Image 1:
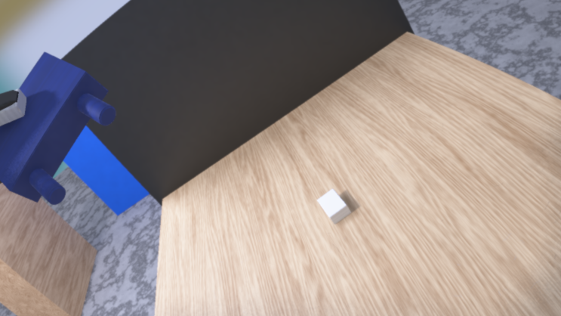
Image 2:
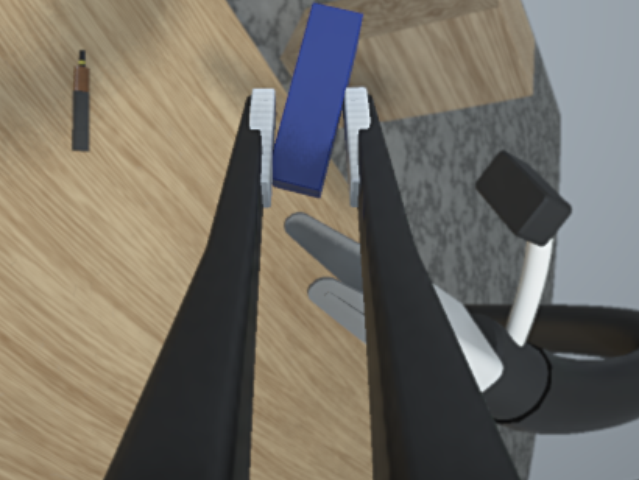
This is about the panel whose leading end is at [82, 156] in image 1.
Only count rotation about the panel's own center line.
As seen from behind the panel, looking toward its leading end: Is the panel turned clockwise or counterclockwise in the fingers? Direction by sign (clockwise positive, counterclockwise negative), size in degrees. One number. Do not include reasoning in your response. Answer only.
15
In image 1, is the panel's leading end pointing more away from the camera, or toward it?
toward
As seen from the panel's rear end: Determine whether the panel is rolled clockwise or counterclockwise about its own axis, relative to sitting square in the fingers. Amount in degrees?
clockwise, 15 degrees
